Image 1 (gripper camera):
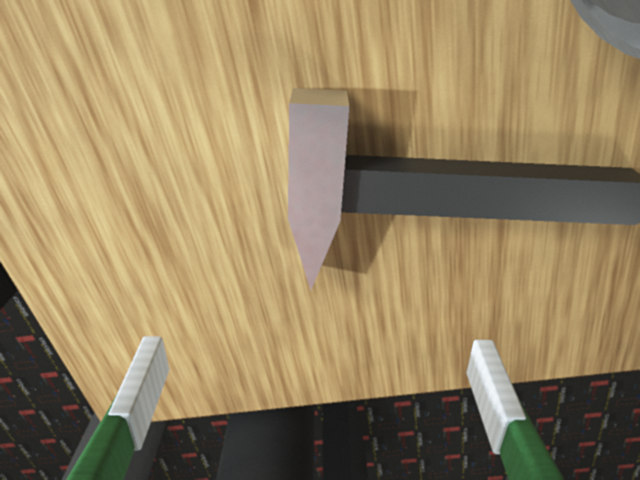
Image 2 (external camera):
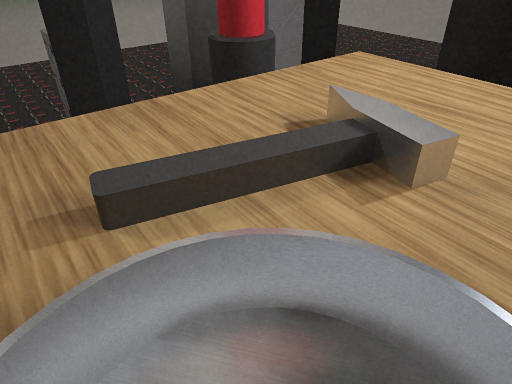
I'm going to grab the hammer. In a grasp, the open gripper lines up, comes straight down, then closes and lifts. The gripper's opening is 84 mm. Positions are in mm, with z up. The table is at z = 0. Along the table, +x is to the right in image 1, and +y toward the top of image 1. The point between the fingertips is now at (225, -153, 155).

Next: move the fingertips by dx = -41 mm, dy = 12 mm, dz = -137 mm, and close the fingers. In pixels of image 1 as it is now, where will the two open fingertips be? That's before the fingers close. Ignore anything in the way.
(157, 140) and (322, 141)

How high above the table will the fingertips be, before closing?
17 mm

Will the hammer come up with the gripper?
No.
